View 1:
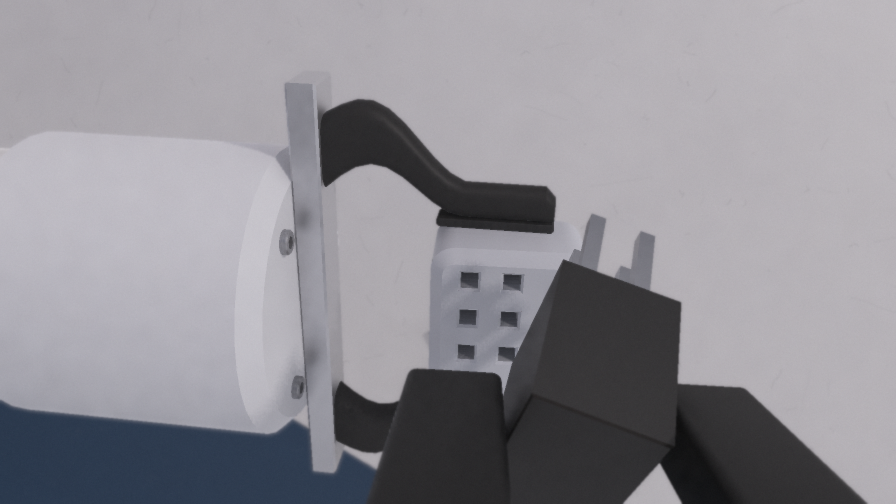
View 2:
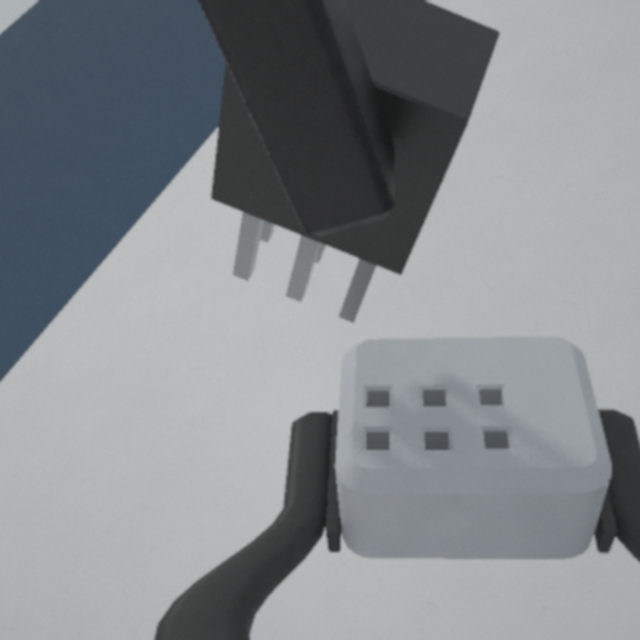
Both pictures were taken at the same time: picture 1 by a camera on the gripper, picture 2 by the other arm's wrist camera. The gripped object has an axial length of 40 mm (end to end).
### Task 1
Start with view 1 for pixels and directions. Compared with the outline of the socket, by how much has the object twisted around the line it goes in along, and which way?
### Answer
Clockwise, 14°.
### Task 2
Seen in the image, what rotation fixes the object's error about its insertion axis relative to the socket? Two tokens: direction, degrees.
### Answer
anticlockwise 14
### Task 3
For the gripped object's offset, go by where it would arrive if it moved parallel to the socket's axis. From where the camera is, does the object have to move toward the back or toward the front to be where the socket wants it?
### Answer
back
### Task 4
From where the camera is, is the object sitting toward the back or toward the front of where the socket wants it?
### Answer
front
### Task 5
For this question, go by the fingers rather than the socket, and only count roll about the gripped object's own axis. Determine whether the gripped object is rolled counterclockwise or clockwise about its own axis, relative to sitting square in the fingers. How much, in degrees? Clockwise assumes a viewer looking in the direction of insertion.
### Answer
13° clockwise
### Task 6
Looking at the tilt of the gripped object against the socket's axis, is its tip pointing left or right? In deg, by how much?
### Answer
15° right
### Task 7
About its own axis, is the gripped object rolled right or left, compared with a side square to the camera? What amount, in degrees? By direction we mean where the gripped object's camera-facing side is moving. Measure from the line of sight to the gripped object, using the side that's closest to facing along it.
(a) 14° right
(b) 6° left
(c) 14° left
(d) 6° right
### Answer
a
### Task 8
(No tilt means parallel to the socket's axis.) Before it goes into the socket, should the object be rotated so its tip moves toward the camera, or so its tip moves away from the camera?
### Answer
It should be rotated so its tip moves away from the camera.
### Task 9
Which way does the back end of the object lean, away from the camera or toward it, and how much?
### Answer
Away from the camera, 14 degrees.
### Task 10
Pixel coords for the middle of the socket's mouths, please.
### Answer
(488, 319)
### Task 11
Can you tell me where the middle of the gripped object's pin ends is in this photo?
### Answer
(601, 264)
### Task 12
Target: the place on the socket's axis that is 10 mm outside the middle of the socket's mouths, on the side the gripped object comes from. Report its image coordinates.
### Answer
(488, 348)
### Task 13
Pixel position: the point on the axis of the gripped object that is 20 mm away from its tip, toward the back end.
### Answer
(586, 354)
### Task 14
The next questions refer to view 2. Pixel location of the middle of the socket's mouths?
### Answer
(435, 416)
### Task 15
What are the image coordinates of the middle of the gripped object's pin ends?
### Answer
(305, 273)
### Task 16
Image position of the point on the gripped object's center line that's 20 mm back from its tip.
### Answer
(333, 171)
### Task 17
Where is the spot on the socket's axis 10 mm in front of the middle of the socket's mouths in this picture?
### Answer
(437, 364)
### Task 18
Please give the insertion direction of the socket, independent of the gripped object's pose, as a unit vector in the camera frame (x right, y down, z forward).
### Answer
[0.05, 0.69, 0.72]
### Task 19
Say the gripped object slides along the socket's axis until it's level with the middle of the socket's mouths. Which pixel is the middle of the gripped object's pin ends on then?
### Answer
(311, 333)
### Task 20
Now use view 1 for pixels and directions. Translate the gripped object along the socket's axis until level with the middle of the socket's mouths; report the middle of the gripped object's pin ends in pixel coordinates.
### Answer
(592, 236)
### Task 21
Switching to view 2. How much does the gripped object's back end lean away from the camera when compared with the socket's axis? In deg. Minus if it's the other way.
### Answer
-13
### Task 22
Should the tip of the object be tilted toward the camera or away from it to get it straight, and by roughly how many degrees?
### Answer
Toward the camera, 13°
